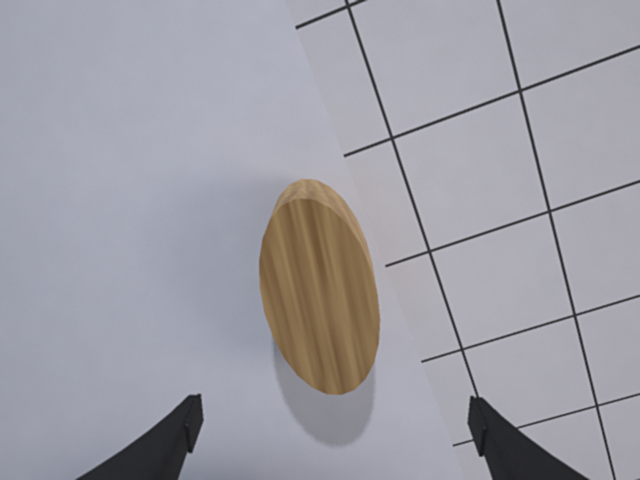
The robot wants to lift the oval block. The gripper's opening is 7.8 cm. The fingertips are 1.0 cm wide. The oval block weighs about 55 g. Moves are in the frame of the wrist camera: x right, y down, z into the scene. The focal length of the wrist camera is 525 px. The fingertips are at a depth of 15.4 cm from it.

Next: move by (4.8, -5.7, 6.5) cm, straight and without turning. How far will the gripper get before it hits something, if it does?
About 6.7 cm

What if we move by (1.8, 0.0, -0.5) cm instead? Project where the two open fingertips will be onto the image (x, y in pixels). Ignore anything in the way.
(260, 411) and (535, 414)

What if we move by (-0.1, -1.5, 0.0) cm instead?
(200, 355) and (466, 356)

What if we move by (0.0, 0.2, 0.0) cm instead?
(202, 415) and (468, 418)

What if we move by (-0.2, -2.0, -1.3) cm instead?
(186, 348) and (476, 350)
